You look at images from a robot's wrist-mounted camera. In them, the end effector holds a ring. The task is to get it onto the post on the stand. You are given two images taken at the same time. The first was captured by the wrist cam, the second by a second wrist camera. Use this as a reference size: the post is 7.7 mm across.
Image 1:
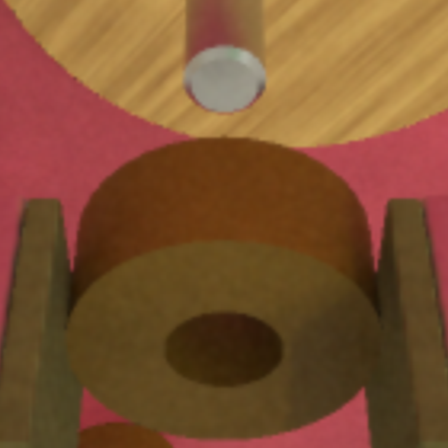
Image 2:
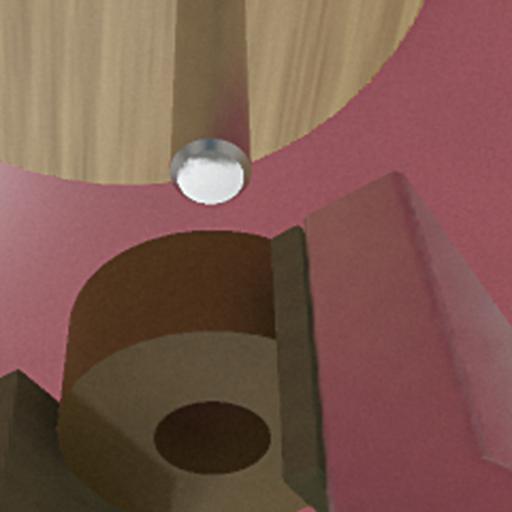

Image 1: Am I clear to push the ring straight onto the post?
Yes. It's lined up and straight, so push it straight on.
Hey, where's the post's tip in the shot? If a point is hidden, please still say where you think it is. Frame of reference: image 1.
[224, 85]
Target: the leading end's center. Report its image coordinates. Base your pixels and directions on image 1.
[223, 246]
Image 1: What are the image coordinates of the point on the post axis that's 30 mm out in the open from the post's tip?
[225, 338]
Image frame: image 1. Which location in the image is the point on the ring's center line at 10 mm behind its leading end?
[223, 343]
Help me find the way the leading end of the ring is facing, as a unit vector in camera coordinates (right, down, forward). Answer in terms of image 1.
[0.00, -0.76, 0.65]
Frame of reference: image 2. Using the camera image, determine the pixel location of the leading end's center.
[212, 337]
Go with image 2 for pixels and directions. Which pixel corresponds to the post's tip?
[210, 177]
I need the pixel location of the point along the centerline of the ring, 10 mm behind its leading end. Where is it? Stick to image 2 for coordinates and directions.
[212, 432]
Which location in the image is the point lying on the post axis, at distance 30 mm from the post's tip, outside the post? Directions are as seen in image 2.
[210, 425]
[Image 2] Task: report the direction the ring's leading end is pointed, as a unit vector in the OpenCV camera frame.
[0.00, -0.76, 0.65]
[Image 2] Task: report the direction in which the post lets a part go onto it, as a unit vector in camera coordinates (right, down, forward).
[0.00, -0.76, 0.65]
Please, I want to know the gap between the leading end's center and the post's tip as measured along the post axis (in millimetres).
20.6
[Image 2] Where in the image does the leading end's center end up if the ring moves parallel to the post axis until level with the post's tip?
[212, 178]
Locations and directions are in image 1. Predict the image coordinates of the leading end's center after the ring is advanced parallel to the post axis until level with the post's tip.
[223, 84]
